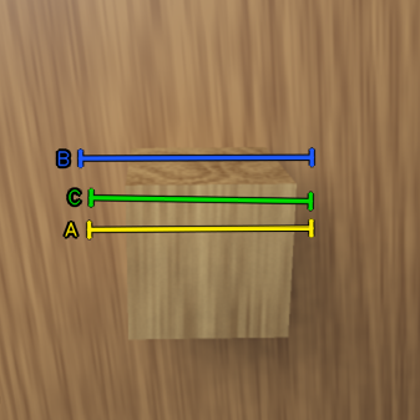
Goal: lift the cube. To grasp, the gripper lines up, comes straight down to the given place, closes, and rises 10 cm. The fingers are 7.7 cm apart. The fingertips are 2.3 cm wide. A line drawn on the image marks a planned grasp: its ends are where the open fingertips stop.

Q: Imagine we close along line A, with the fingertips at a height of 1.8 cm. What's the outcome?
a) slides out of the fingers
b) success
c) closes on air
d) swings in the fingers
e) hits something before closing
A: b
